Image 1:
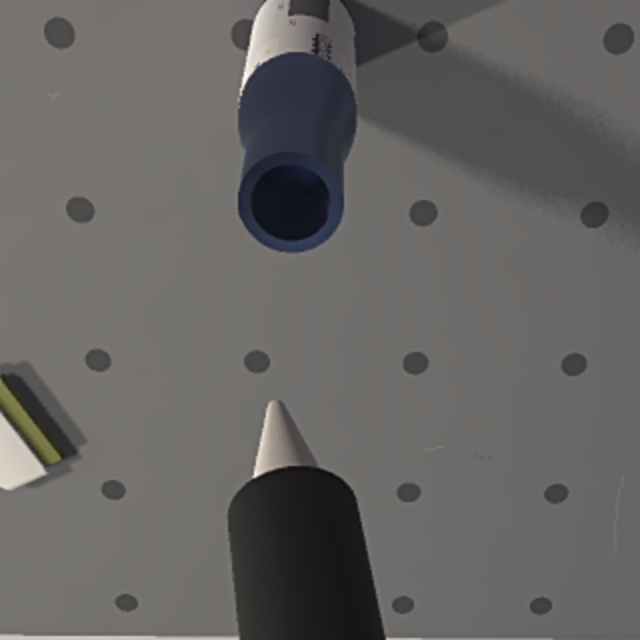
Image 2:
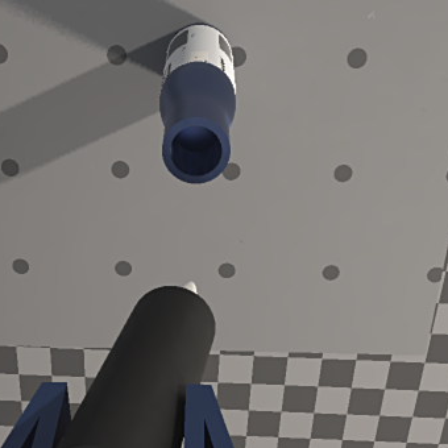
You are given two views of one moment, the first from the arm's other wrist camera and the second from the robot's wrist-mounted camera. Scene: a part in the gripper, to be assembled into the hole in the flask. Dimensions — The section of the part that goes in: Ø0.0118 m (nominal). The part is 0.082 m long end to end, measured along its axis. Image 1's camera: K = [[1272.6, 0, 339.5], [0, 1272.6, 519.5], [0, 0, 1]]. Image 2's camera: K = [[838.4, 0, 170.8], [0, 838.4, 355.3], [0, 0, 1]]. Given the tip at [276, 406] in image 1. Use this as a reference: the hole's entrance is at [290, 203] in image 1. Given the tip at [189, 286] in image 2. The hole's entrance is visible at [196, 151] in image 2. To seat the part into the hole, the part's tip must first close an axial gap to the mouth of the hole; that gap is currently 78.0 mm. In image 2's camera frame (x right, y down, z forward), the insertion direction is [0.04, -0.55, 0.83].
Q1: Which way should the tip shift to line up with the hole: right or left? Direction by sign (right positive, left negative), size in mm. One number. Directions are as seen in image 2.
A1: 0.4
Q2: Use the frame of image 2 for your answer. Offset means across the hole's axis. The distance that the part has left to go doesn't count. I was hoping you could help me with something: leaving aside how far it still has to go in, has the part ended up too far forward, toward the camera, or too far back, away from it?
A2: back
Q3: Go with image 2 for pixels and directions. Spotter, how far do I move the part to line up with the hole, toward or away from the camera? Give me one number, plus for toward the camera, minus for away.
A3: +2.7 mm
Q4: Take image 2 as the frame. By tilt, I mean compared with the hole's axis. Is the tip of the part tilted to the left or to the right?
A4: The tip is tilted to the right.
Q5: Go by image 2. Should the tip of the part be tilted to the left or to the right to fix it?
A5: The tip should be tilted to the left.
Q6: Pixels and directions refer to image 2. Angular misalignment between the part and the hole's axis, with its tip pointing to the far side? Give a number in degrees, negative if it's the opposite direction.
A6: 8
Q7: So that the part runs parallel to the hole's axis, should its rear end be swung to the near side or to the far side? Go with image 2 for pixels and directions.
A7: far side
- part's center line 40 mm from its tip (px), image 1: [309, 620]
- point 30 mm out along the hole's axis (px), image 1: [285, 273]
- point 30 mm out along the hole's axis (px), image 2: [194, 190]
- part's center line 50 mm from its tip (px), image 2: [145, 392]
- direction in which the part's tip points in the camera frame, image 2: [0.17, -0.43, 0.89]
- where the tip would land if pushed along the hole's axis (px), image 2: [194, 160]
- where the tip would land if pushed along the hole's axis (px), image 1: [292, 189]
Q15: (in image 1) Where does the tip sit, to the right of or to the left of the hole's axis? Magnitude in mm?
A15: right, 0.2 mm
